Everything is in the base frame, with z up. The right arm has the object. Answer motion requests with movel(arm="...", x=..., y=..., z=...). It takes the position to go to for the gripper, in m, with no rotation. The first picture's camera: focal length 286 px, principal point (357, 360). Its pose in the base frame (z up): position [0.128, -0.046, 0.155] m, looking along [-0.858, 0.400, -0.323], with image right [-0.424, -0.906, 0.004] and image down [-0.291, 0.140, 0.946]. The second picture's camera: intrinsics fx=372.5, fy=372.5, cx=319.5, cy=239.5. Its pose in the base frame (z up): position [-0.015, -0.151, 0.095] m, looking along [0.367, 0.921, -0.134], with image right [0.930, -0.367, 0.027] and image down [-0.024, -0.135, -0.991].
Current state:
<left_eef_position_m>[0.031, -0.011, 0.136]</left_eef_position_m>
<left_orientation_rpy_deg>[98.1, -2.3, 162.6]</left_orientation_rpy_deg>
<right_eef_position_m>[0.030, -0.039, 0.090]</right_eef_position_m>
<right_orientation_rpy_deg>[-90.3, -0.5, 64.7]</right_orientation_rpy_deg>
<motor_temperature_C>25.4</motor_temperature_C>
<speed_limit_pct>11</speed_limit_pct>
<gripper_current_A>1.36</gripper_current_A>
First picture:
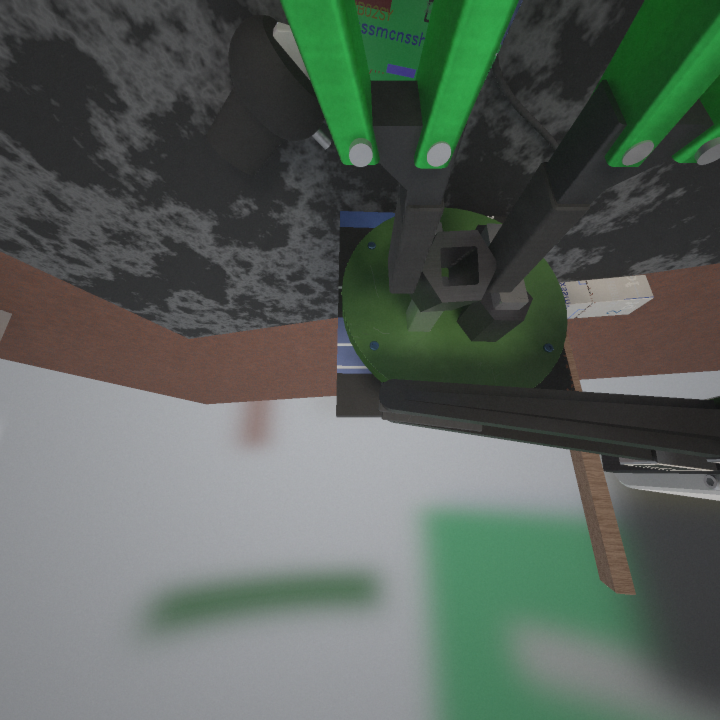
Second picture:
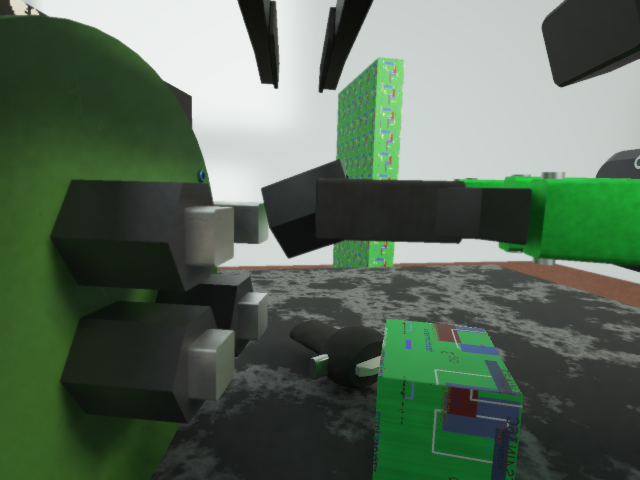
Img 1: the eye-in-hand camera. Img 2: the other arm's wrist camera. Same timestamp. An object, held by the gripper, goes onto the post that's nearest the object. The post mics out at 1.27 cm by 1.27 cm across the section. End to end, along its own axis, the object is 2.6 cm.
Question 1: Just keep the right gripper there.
movel(arm="right", x=0.030, y=-0.039, z=0.090)

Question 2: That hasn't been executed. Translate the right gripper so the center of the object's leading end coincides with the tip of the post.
movel(arm="right", x=0.025, y=-0.039, z=0.089)
